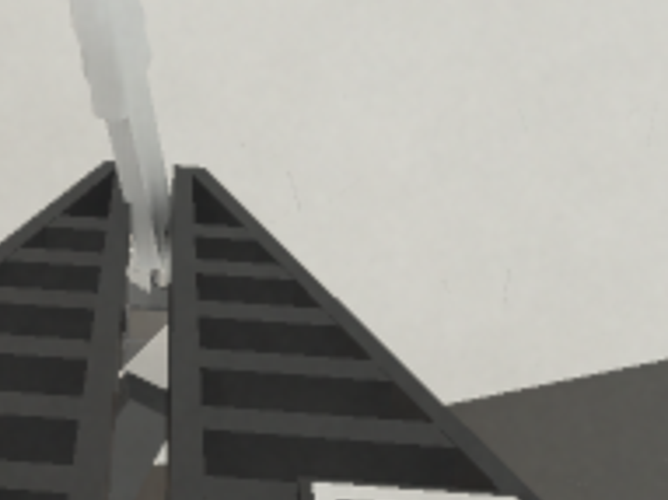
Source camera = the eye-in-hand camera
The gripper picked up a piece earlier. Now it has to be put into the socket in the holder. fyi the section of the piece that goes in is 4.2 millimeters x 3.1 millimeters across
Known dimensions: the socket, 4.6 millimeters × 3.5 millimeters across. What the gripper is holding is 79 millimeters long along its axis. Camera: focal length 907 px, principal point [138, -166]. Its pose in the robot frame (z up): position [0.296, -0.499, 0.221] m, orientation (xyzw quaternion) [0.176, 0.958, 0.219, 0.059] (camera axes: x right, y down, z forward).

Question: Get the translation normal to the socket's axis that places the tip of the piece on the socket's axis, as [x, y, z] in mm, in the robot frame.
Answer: [-0.1, -0.2, -3.0]

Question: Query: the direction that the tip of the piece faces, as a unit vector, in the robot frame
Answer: [0.22, 0.97, -0.06]

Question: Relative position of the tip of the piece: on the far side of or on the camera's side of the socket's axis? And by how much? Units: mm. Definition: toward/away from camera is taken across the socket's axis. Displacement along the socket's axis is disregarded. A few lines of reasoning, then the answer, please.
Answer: Tip at [164, 273], socket at [163, 273]
Gap along the axis ≈ 4.4 mm
Pushed straight in, it lands at [162, 293]
Its miss has a component of 19.9 px towards the camera
Scale that way ≈ 6.64 px/mm
Offset = 19.9 / 6.64 = 3.0 mm
Final answer: Camera's side, 3.0 mm

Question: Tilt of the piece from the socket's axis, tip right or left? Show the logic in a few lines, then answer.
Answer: Tip at [164, 273]
30 mm back along its center line: [130, 115]
If it were straight, that would be at [178, 116]
The difference has a component of 47.6 px left
At about 8.4 px/mm, that's 47.6 / 8.4 = 5.7 mm
Its tail end leans asin(5.7 / 30) = 11° that way, so its tip points right
Final answer: Right

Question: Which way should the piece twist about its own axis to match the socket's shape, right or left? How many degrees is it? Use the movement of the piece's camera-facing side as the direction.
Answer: Unclear from this view: somewhere between 2 deg right and 32 deg right. A closer look or another angle would help.

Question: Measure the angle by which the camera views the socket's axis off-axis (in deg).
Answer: 34 deg
